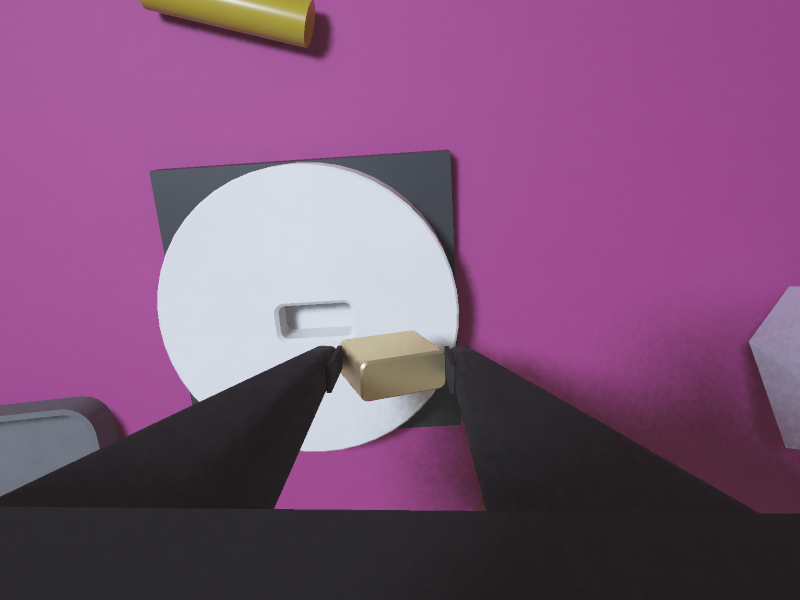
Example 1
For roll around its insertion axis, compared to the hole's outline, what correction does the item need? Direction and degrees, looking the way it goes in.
Counterclockwise 3.7°

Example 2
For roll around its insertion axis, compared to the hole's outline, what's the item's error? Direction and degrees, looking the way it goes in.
Clockwise 3.7°

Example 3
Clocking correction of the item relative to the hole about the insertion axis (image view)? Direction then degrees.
CCW 3.7 deg

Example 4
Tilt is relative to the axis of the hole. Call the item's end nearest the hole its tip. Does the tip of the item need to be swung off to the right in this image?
Yes.

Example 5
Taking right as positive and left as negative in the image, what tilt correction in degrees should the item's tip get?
21.7°

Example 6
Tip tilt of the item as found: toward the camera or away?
As found, the tip is tilted 8.1° away from the camera.

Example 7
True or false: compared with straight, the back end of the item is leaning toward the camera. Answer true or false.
true

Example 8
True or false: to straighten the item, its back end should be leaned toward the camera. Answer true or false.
false

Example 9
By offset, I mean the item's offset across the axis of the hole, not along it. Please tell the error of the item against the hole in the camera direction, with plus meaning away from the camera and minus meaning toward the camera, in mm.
-7 mm

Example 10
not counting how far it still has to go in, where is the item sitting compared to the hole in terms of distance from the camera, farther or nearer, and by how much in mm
nearer, 7 mm

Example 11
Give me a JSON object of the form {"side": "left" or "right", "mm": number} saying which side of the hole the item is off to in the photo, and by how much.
{"side": "right", "mm": 24}

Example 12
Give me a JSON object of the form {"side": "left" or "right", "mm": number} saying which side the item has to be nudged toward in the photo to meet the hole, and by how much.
{"side": "left", "mm": 24}
